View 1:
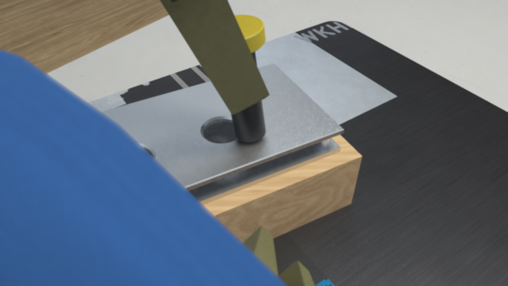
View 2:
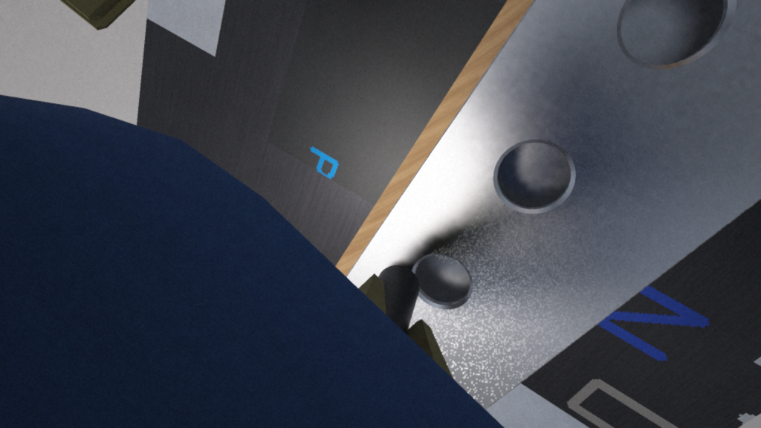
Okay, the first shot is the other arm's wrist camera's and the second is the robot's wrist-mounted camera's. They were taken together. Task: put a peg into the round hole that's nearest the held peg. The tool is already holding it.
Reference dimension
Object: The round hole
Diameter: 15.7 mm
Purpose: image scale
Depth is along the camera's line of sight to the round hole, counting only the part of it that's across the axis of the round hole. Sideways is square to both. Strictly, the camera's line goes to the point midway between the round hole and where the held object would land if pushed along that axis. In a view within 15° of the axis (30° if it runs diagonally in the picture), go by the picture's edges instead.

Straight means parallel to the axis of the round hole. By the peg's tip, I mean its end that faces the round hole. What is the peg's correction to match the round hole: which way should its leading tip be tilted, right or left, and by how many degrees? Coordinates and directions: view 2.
Right, 6 degrees
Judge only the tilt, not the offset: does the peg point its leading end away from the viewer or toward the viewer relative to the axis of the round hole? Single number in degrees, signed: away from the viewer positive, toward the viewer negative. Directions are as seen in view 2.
4
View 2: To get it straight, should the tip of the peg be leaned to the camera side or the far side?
Lean it 4° to the camera side.
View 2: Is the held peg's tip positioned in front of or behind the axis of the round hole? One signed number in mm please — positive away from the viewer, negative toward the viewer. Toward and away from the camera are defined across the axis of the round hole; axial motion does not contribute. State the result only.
7
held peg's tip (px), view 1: (250, 133)
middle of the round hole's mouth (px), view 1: (222, 129)
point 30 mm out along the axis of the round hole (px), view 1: (217, 65)
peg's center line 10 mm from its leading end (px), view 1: (247, 113)
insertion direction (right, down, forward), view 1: [0.00, 0.74, 0.67]
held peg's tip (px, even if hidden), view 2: (398, 283)
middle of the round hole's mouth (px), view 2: (440, 282)
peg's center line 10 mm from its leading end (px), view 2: (391, 301)
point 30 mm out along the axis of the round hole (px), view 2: (409, 351)
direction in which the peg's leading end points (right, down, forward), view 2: [0.25, -0.30, 0.92]
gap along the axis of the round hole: 1 mm
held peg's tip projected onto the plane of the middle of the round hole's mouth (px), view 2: (399, 282)
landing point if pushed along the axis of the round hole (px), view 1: (250, 135)
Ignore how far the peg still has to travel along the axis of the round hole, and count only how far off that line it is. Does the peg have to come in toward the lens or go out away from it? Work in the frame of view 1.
out
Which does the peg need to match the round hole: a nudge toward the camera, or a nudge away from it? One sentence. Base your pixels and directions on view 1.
It needs a nudge away from the camera.
